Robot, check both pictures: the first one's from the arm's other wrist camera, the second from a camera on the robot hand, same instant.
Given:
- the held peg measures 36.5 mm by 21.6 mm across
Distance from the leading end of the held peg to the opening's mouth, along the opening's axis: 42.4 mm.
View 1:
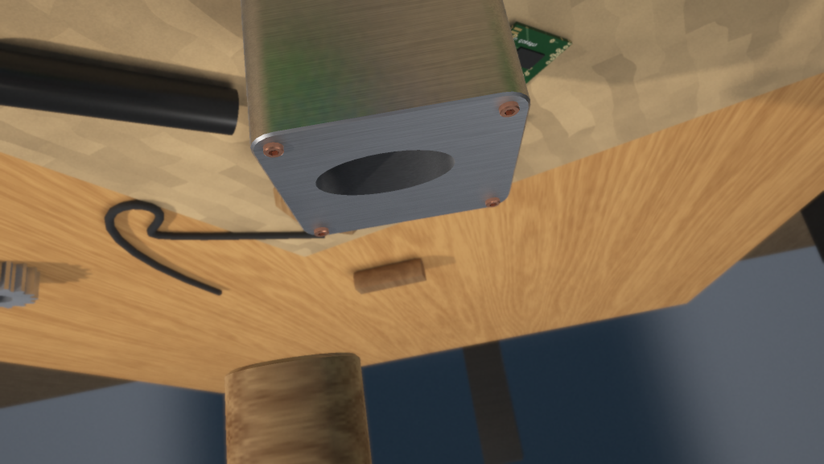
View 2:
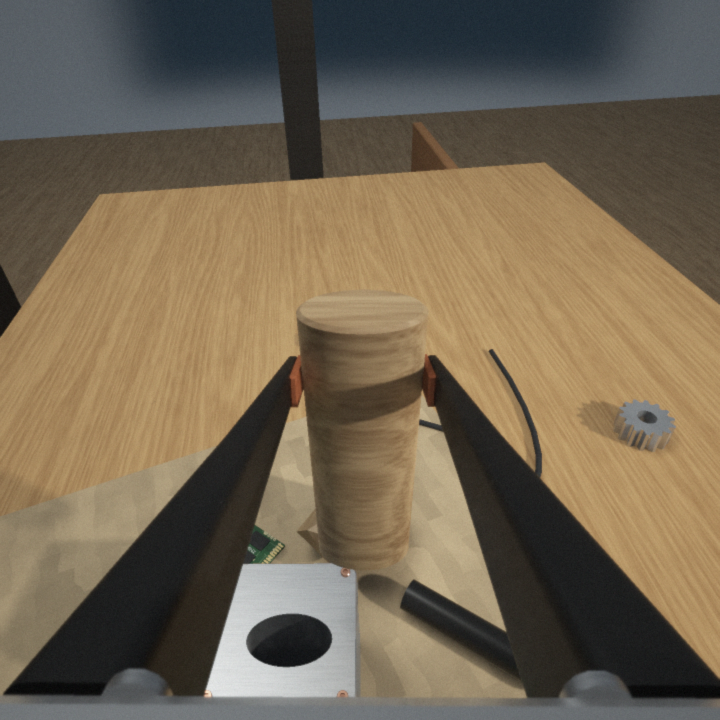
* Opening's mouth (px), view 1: (385, 173)
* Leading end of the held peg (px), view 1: (292, 363)
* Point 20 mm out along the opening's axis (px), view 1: (396, 243)
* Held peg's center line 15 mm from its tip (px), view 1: (296, 421)
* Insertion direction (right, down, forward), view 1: [-0.16, -0.92, 0.36]
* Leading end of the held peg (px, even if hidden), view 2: (363, 547)
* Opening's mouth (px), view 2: (289, 639)
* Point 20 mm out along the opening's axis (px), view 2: (284, 617)
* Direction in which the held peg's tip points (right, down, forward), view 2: [0.02, 0.78, 0.62]
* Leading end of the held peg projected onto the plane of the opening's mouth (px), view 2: (365, 599)
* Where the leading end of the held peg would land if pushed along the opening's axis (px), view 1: (280, 219)
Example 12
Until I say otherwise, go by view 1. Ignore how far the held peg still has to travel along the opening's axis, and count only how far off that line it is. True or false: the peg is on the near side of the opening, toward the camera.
False
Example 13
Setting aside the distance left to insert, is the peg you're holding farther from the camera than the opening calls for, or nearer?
Farther
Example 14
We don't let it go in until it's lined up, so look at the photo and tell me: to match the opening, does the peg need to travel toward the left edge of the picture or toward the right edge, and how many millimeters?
Toward the right edge, 30.6 mm
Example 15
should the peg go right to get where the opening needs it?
yes
